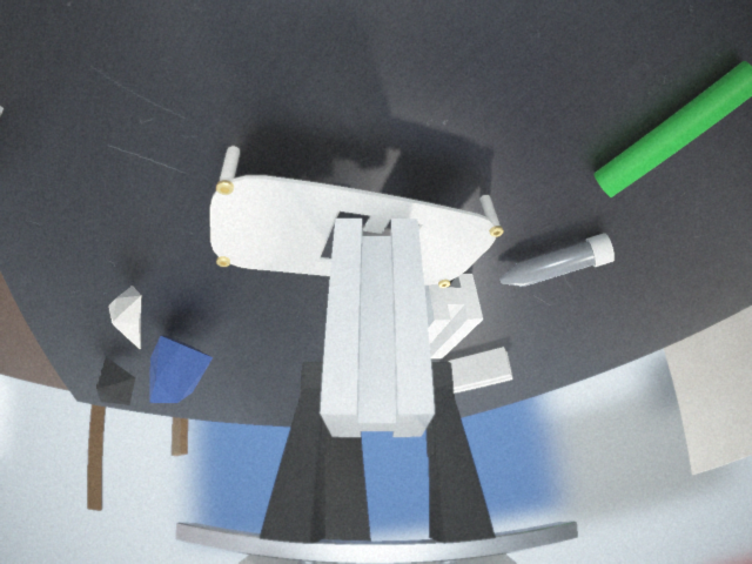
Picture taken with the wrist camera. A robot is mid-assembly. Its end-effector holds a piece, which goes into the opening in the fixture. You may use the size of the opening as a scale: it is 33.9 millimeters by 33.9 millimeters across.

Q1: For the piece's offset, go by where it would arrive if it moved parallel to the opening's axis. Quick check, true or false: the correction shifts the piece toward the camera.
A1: False

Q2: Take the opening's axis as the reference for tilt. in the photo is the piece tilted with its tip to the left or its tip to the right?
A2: right

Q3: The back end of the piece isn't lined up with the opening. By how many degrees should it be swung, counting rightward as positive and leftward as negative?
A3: +5°

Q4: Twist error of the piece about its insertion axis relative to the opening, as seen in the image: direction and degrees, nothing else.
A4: counterclockwise 20°

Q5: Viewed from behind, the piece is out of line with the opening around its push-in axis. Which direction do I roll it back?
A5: Clockwise

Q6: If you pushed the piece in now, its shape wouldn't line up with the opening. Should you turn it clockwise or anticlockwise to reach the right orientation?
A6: Turn it clockwise.

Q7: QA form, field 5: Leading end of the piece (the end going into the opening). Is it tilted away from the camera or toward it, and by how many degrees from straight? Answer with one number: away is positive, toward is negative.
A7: 7°

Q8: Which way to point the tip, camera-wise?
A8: Toward the camera.

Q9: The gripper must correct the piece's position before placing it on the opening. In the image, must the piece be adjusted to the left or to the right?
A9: To the left

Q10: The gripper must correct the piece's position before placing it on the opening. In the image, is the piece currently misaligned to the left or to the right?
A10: To the right
